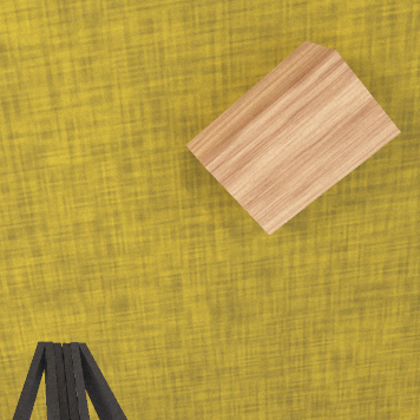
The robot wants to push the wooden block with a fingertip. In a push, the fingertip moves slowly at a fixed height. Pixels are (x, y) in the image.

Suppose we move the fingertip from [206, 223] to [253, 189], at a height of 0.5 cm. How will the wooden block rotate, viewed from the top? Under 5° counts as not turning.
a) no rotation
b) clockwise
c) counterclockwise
c
